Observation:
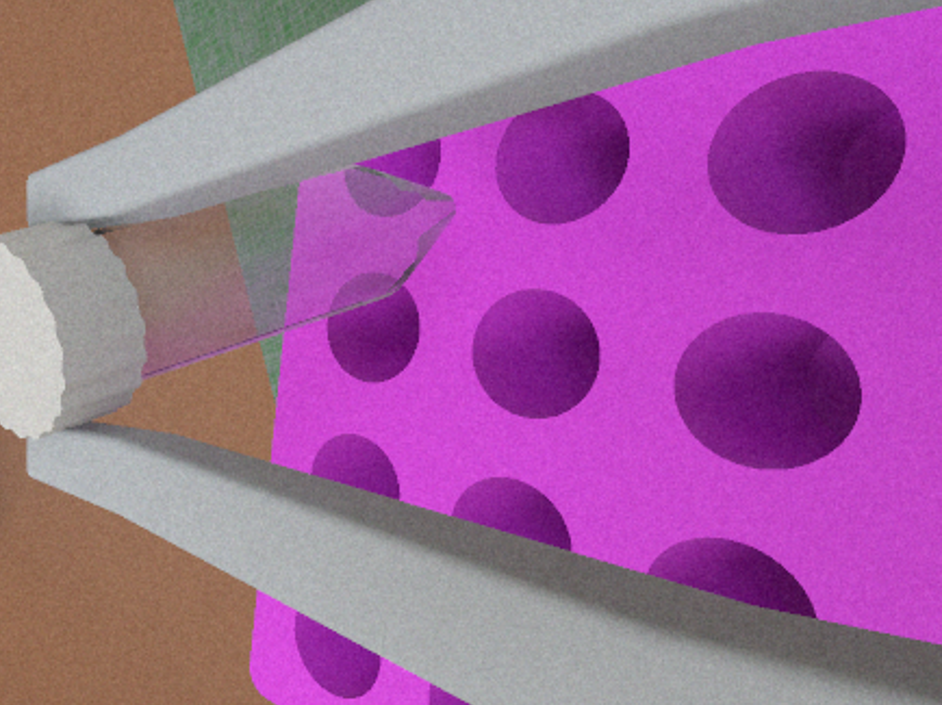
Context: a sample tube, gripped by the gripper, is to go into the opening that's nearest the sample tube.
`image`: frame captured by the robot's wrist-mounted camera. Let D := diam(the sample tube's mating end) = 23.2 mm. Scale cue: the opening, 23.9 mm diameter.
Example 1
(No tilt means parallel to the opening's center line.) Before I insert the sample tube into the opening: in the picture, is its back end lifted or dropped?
Dropped

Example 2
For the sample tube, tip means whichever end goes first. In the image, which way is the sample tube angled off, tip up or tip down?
Tip up

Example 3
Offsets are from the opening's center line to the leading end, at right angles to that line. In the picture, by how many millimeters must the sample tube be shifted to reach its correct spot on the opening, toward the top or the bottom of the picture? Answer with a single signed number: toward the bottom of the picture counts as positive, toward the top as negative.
-11 mm

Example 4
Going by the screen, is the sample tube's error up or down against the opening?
The error is down on the screen.

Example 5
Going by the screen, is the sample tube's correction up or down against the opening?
The correction is up on the screen.

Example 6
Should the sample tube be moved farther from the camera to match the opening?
No
